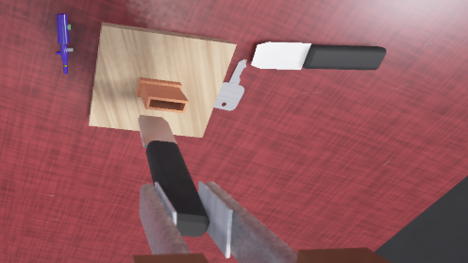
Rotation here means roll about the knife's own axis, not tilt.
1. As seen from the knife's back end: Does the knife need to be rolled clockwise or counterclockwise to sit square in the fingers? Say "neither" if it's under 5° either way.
Counterclockwise
